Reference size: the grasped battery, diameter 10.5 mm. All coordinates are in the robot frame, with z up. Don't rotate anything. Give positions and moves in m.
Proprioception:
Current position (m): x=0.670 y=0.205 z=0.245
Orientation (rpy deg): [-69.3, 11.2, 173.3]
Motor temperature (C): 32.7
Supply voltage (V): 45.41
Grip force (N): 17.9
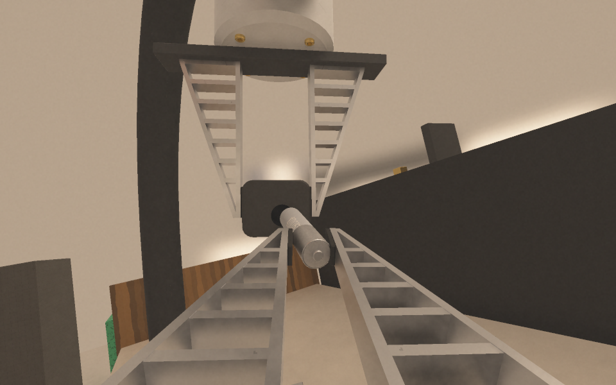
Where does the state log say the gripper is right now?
x=0.670 y=0.205 z=0.245
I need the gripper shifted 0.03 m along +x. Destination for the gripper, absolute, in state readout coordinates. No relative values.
x=0.700 y=0.205 z=0.245
